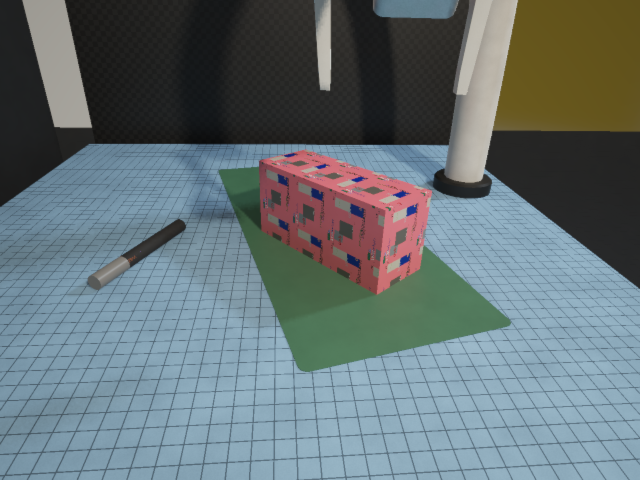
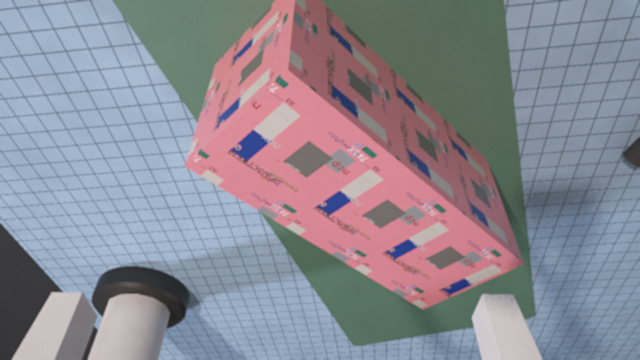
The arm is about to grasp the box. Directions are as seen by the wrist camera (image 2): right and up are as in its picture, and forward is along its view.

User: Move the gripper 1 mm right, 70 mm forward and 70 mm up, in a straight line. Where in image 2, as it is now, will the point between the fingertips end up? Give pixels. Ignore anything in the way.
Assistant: (298, 88)

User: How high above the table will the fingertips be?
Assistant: 94 mm

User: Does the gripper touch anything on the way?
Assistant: No.
